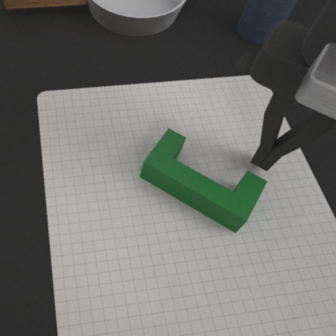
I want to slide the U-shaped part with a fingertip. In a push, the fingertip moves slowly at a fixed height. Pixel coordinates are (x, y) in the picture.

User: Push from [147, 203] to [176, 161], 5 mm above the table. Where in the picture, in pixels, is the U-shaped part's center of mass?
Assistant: [198, 183]

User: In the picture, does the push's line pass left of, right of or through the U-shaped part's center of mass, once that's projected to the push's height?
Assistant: Left of it

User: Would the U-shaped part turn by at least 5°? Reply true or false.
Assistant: true
